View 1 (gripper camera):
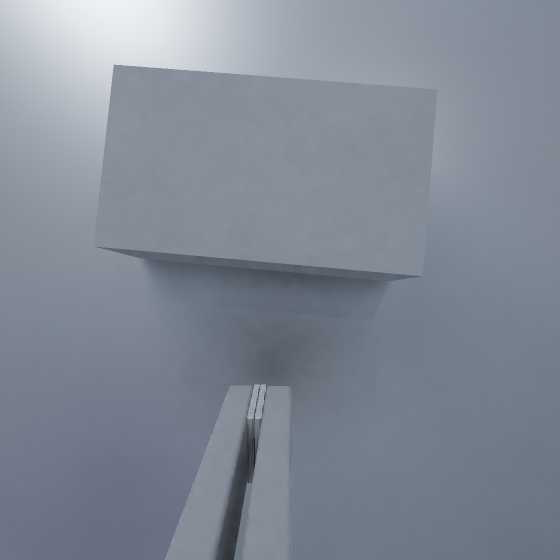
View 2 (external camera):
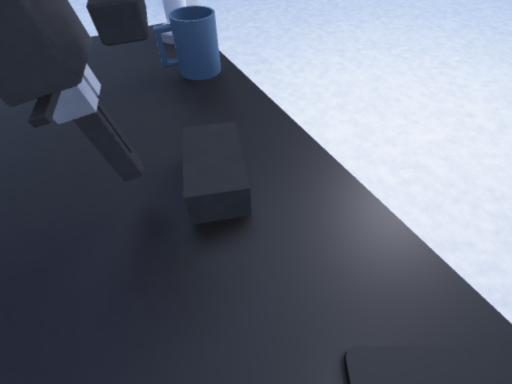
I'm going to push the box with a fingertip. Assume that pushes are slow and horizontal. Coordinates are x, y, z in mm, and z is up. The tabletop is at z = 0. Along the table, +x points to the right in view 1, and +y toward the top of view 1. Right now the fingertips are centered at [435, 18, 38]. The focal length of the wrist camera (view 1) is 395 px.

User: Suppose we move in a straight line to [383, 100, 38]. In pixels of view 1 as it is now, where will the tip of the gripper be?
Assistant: [115, 178]

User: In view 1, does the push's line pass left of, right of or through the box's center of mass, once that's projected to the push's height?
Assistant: Left of it

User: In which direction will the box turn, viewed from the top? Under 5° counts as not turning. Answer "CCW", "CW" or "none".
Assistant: CW

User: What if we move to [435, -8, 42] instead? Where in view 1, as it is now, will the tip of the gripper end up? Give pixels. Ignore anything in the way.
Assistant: [259, 496]

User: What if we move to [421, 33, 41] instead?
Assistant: [218, 369]

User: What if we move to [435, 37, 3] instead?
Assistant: [266, 343]

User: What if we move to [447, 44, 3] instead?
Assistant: [294, 327]
